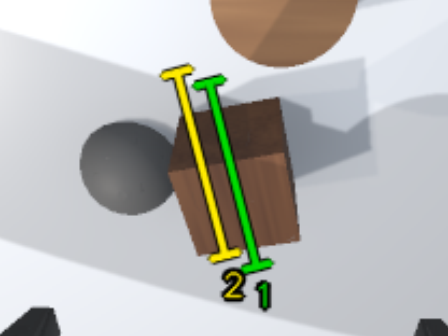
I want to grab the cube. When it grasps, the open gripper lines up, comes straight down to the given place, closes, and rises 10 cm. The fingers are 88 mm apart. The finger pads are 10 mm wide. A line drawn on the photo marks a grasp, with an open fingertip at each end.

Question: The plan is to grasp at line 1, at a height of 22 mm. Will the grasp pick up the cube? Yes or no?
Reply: Yes
